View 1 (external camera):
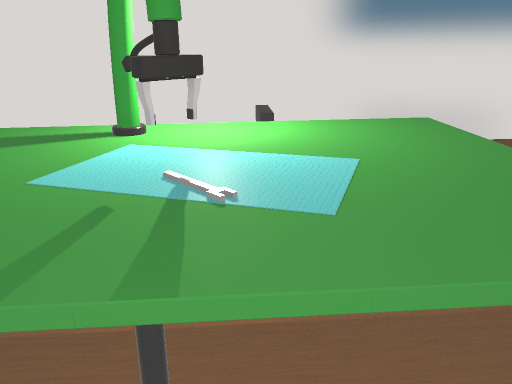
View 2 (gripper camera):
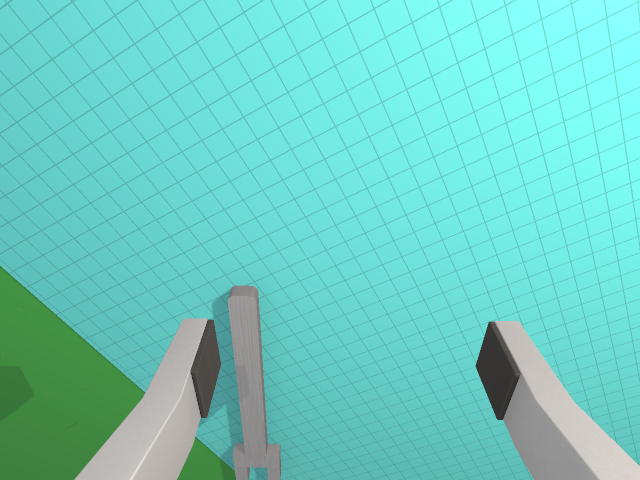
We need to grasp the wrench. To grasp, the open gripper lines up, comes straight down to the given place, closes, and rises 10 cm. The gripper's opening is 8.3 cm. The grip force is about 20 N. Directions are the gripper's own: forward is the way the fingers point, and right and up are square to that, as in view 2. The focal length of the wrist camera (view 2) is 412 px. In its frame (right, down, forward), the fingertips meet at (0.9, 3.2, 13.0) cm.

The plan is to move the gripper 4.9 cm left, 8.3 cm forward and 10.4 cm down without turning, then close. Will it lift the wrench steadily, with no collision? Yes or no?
Yes
